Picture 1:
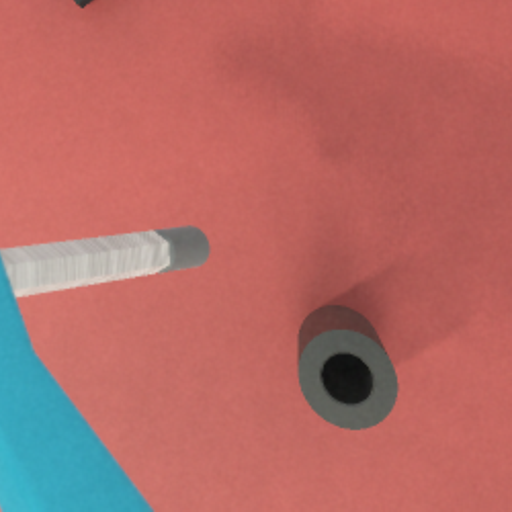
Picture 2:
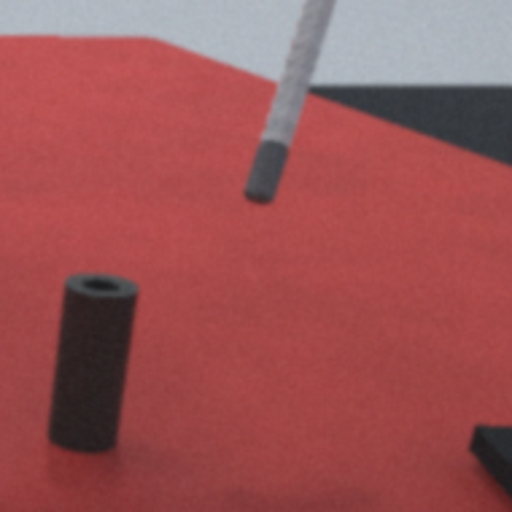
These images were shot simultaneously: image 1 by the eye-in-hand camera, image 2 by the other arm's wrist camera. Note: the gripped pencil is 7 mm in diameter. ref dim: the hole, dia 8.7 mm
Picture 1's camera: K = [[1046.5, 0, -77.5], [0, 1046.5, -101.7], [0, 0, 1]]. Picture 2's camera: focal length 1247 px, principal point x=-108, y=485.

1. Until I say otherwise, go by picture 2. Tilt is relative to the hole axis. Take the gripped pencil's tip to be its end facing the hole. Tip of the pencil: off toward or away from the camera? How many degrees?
Toward, 26°
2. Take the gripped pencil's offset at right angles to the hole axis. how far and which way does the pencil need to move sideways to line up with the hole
31.2 mm left
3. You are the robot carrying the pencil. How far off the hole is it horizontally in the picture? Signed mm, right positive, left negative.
+31.2 mm
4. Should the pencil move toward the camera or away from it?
toward
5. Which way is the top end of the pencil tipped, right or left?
It's tipped right.
